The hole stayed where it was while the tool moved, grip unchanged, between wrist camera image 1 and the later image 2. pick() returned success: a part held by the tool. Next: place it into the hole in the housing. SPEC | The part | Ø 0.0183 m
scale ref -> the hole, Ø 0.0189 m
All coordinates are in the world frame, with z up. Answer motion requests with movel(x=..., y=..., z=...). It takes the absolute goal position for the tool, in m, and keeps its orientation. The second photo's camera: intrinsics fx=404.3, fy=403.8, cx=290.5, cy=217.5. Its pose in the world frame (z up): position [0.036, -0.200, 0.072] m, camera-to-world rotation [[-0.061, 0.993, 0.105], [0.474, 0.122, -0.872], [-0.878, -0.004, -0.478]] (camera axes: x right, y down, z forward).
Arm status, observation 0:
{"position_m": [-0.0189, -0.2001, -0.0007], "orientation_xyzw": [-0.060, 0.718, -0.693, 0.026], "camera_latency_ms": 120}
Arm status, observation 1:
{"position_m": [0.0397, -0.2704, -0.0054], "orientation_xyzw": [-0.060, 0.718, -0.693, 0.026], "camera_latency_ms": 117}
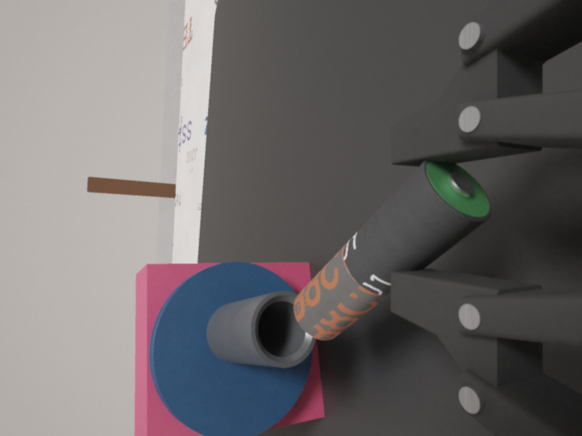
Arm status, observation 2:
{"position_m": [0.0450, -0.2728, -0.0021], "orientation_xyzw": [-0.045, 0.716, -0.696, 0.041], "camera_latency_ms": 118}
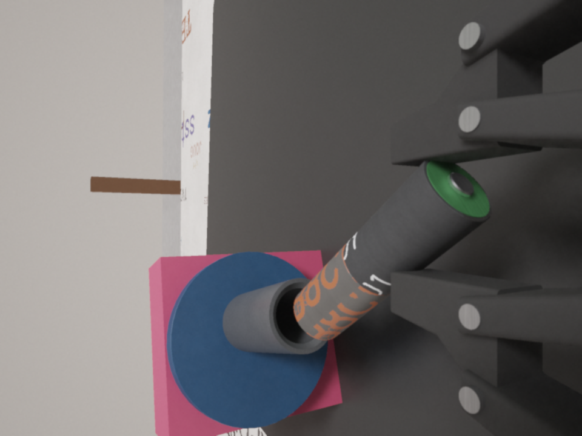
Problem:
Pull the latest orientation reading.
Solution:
[-0.045, 0.716, -0.696, 0.041]
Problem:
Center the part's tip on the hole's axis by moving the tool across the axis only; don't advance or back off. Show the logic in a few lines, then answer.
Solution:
Now at [0.0450, -0.2728, -0.0021]
Move by [-0.0002, -0.0001, 0.0013]
x: 0.0450 - 0.0002 = 0.0448
y: -0.2728 - 0.0001 = -0.2729
z: -0.0021 + 0.0013 = -0.0008
Final answer: movel(x=0.0448, y=-0.2729, z=-0.0008)
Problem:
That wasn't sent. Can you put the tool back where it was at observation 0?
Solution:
movel(x=-0.0189, y=-0.2001, z=-0.0007)
